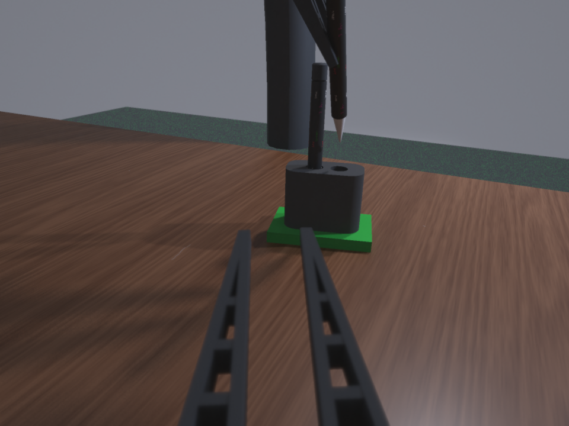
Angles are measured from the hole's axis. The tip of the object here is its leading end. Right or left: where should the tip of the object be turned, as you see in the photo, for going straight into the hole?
left

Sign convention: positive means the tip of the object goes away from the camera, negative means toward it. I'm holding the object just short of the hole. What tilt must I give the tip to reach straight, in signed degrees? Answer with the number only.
-29

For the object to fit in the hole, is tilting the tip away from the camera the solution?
No

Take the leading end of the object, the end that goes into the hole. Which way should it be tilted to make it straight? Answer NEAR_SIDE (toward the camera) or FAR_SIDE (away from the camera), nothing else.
NEAR_SIDE
